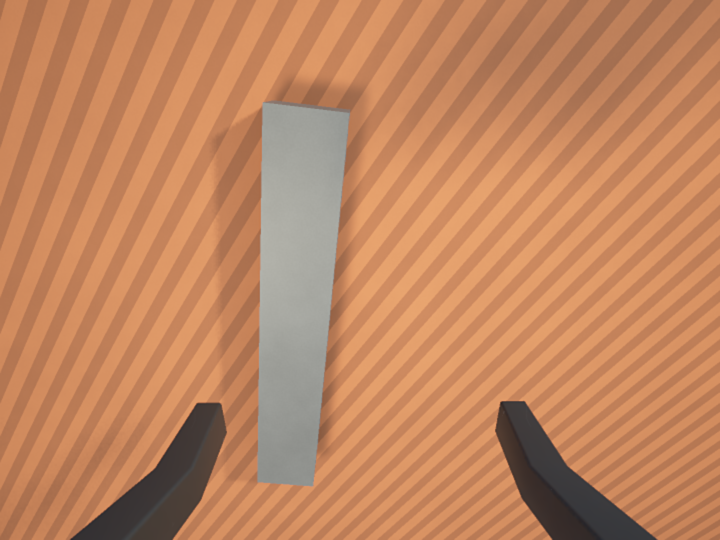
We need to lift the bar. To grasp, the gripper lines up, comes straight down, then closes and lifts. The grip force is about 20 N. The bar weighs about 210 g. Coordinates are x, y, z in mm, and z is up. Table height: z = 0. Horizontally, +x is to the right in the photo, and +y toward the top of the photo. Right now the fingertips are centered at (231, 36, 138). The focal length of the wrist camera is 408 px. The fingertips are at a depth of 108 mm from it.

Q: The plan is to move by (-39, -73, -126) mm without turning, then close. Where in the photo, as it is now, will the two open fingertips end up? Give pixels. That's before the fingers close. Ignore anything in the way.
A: (238, 355) and (354, 355)

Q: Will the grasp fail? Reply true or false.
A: false

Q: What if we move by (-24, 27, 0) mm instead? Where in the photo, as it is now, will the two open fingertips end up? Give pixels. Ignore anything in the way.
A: (104, 330) and (409, 329)

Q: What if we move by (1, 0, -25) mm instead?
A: (252, 360) and (478, 359)

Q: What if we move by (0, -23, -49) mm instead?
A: (269, 370) and (451, 369)

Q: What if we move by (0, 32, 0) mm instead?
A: (205, 314) and (516, 312)

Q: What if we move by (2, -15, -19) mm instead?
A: (256, 407) and (480, 406)

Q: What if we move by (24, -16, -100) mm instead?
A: (335, 294) and (478, 293)

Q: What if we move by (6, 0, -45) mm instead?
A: (277, 326) and (474, 325)
